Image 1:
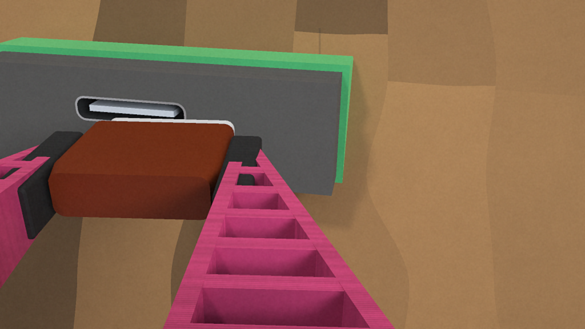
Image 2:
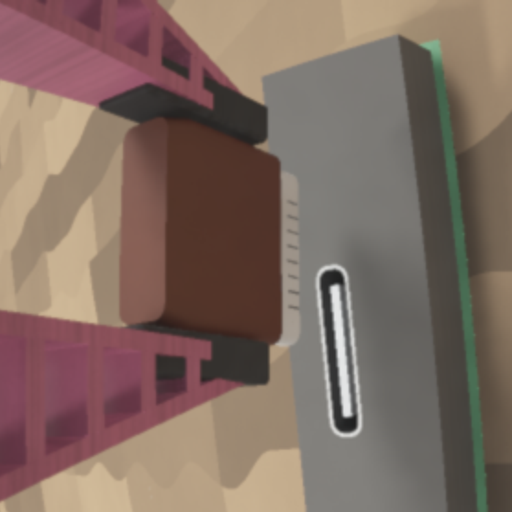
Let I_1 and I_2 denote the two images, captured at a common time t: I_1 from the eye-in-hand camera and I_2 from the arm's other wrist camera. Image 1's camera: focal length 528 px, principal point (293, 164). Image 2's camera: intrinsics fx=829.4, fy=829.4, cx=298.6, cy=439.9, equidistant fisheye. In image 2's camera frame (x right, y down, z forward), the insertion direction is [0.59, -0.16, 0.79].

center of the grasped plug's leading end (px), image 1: (172, 129)
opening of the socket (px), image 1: (130, 111)
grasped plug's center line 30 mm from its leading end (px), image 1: (142, 177)
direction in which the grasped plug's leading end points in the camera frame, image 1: [0.02, -0.42, 0.91]
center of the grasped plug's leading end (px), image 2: (286, 258)
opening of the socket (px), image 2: (339, 351)
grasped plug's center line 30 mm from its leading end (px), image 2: (181, 229)
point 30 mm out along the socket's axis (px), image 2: (247, 363)
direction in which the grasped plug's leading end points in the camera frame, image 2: [0.57, -0.01, 0.82]
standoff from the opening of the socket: 14.2 mm
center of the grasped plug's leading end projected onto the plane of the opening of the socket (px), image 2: (327, 260)
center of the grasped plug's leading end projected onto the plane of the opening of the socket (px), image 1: (190, 114)
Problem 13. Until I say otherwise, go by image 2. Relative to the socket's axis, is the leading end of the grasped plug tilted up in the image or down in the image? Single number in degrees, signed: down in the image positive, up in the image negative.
8.8
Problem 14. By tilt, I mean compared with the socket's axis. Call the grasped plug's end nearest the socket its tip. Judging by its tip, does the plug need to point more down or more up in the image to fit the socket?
up
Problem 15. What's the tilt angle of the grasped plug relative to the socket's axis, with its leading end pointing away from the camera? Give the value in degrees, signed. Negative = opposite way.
1.1
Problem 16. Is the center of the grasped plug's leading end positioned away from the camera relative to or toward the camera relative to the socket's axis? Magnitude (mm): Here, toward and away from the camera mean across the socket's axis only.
away, 2.0 mm
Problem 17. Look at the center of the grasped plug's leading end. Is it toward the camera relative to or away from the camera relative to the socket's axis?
away
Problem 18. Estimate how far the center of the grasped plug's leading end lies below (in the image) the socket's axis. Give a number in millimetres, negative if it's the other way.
-19.3
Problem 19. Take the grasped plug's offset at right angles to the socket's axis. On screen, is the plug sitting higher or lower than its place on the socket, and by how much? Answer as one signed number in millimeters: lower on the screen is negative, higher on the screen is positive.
+19.3 mm
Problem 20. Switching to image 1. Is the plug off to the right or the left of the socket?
It's off to the right.
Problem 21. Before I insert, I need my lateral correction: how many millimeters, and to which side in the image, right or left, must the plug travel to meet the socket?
19.4 mm, left
